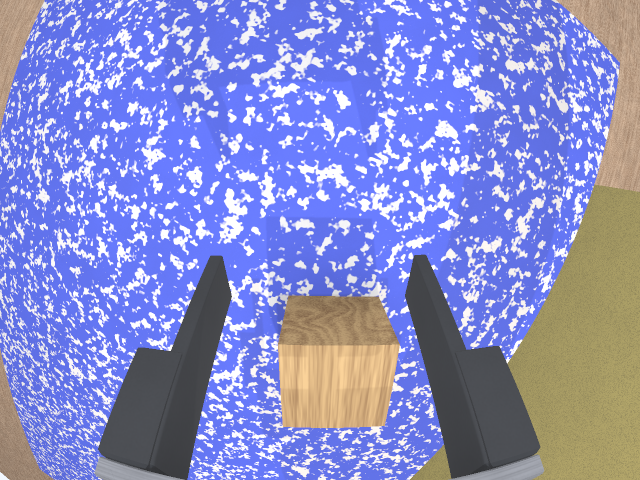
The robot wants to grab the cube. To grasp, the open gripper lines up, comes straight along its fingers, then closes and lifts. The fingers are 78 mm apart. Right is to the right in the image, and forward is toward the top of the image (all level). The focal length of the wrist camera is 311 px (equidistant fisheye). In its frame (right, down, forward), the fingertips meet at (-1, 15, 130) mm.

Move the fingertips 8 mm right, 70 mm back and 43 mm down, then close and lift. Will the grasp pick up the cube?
Yes

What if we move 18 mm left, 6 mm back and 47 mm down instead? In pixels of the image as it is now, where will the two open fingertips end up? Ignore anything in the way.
(222, 256) and (355, 256)

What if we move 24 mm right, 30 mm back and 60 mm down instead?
(295, 287) and (415, 285)
